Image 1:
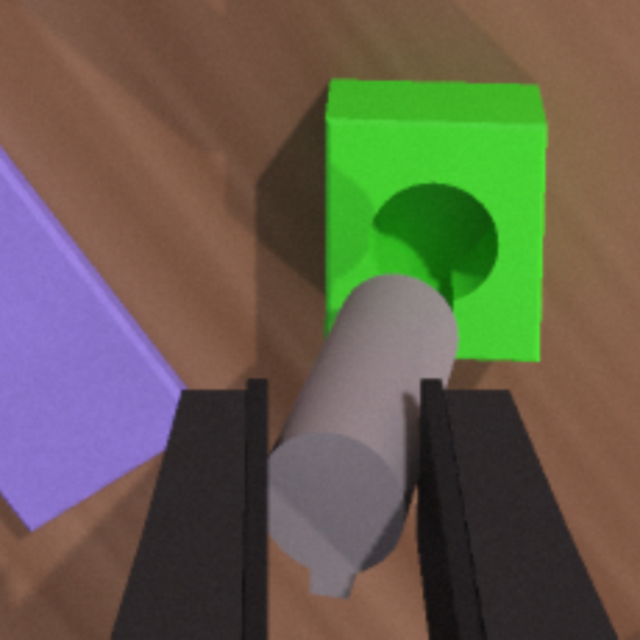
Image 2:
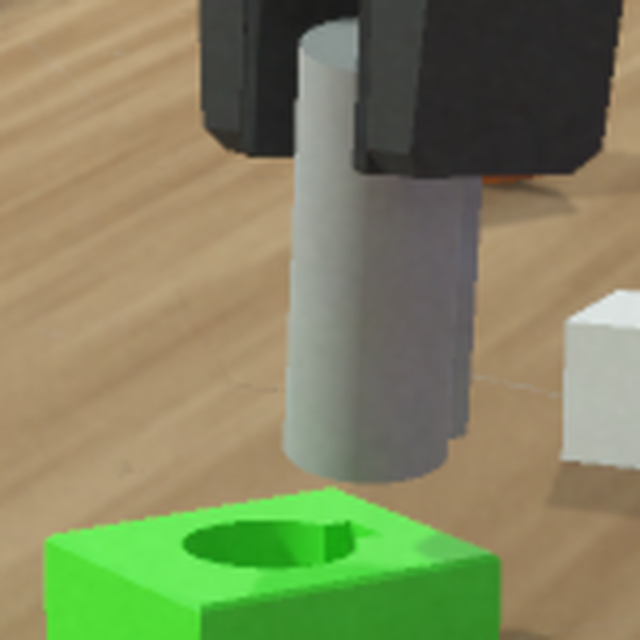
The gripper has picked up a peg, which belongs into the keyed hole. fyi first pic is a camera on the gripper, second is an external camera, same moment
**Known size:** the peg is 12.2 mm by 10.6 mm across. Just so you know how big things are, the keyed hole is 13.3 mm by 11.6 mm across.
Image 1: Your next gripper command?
Tilt the peg's tail end 9° right and 4° away from the camera, pivoting on its tip. Shift the peg 3.2 mm right and 5.2 mm towards the camera. Then push it straight in.
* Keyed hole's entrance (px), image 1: [433, 243]
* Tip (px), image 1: [397, 332]
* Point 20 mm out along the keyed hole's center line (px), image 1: [437, 359]
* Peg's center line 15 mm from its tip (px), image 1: [365, 414]
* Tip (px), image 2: [365, 449]
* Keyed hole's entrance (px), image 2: [269, 543]
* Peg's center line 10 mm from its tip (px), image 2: [372, 309]
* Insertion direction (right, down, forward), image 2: [0.05, 0.96, 0.28]
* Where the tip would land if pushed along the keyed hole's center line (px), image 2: [364, 543]
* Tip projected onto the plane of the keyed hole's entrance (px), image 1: [398, 296]
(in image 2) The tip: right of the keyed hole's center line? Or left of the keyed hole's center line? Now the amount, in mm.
6.1 mm right
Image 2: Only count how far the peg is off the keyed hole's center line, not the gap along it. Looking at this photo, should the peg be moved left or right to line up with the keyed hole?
It should be moved left.
